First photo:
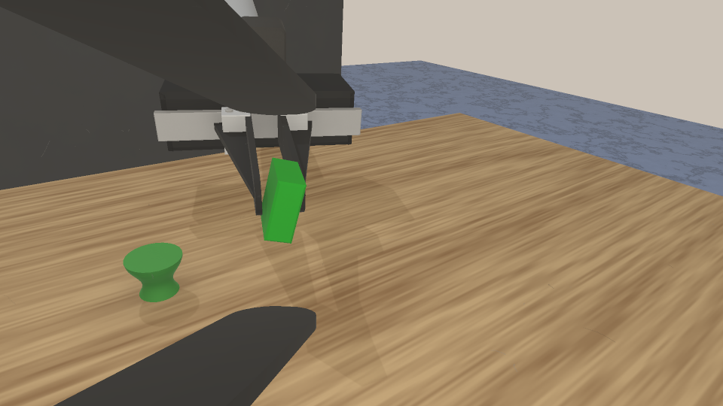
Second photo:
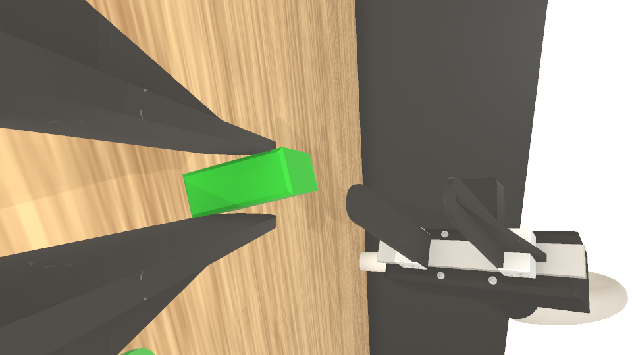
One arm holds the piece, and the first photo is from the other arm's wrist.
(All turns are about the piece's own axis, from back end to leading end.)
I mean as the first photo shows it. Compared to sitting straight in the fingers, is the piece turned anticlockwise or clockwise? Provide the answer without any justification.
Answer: Clockwise
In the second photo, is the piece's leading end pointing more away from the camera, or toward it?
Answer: Away
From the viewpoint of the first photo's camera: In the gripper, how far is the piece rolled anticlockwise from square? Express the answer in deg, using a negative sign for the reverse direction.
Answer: -13.8
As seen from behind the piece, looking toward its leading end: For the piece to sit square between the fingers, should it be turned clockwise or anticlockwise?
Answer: Clockwise
